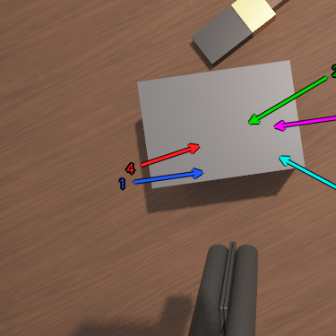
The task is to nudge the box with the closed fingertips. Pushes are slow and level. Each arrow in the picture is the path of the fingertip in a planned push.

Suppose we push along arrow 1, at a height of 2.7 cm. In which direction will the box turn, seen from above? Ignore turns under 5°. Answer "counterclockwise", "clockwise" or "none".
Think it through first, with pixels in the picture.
The push goes from (134, 182) to (201, 172).
In the picture, it goes mostly right.
The center of mass is at (226, 129).
The push's line passes below the center of mass.
Pushing right, below the center of mass, turns it counterclockwise.
Answer: counterclockwise
